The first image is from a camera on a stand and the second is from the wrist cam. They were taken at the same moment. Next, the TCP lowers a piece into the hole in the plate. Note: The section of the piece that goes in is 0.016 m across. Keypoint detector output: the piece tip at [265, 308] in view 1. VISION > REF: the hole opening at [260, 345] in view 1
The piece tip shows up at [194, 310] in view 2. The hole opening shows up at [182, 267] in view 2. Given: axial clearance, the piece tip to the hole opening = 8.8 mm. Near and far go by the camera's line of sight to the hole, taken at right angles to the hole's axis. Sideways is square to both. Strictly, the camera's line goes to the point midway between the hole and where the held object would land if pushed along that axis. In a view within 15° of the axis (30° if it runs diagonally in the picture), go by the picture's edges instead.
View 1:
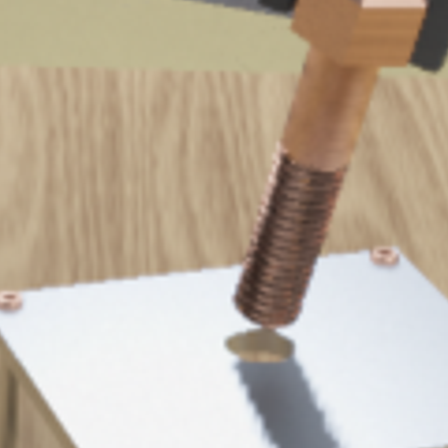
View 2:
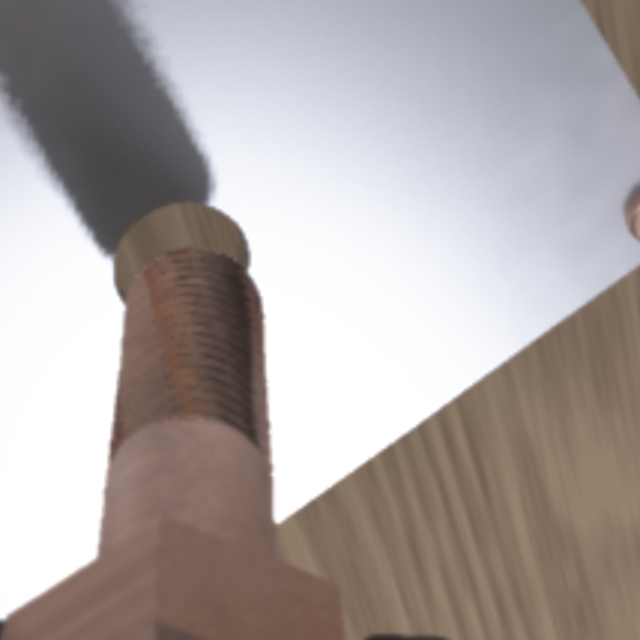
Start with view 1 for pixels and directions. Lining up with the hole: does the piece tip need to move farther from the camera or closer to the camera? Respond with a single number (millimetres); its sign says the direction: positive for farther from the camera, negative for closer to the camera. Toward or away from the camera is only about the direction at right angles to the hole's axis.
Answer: -1
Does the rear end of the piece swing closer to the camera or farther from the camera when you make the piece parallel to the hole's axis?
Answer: Farther
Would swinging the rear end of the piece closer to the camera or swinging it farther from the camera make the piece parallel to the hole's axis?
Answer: Farther
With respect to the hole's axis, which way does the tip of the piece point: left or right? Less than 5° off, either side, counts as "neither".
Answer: Left
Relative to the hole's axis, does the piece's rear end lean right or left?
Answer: Right
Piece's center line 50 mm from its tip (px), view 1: [323, 124]
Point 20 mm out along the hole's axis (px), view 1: [265, 263]
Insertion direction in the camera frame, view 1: [-0.05, 0.90, 0.44]
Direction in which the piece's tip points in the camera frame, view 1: [-0.23, 0.77, 0.60]
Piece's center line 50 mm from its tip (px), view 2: [187, 528]
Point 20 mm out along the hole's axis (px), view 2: [222, 356]
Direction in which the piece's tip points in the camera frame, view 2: [0.01, -0.48, 0.88]
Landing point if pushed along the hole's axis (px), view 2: [177, 272]
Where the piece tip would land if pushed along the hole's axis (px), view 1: [263, 344]
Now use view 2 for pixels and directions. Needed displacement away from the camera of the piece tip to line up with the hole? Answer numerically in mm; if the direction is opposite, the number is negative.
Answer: 0
